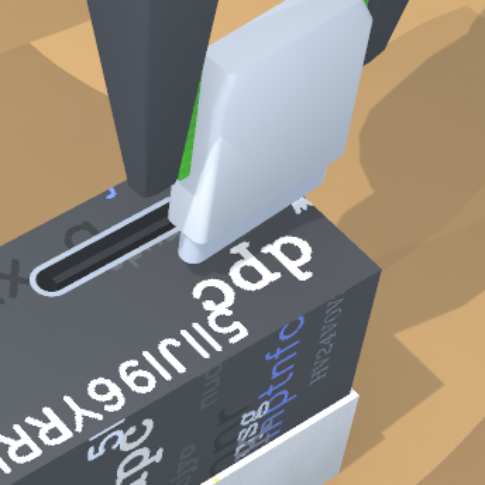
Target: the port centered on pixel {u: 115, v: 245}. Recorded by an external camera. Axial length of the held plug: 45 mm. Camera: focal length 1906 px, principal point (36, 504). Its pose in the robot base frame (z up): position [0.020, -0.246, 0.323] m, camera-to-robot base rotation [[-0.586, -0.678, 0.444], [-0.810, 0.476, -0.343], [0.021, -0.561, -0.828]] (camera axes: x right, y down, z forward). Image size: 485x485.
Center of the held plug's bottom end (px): (252, 215)
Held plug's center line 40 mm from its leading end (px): (280, 46)
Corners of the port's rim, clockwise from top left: (31, 275), (179, 196), (198, 215), (49, 295)
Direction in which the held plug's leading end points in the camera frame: [-0.02, 0.56, 0.83]
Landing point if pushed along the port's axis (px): (248, 235)

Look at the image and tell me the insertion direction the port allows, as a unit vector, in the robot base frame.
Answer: [0.00, 0.00, -1.00]

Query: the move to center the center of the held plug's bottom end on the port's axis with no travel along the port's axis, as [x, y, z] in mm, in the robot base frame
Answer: [12.0, 21.3, 0.0]

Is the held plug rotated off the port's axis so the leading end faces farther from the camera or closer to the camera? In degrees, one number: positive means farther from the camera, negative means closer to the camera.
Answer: 0.0

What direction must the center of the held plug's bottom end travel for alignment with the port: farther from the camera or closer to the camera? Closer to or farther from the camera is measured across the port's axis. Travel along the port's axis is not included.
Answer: Closer

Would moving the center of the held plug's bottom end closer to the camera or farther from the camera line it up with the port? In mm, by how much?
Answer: Closer, 6.0 mm

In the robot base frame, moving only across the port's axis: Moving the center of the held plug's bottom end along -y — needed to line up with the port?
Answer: No

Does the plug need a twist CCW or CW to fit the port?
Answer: It needs a 4.1° twist CW.

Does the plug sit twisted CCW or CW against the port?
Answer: It sits twisted 4.1° CCW.

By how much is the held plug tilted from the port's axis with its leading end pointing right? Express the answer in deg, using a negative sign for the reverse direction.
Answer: 0.0
